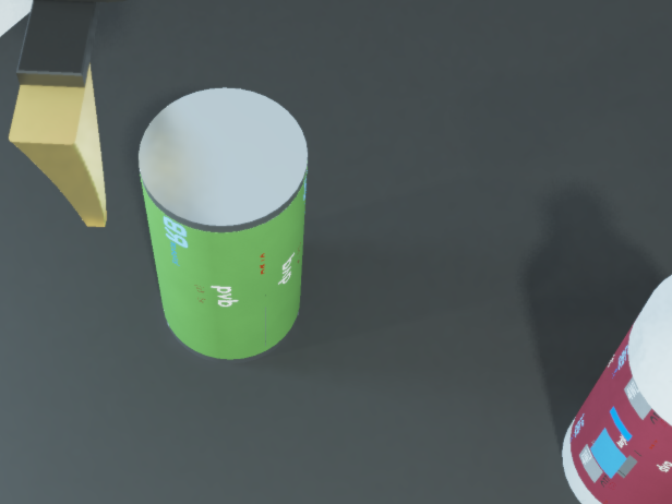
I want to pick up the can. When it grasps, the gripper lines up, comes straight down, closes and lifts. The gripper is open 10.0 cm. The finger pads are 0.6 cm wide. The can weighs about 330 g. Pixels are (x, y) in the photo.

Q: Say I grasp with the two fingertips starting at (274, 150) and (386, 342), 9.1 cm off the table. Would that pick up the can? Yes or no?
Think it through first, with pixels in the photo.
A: Way in: a finger hits the can at (269, 105).
Answer: No
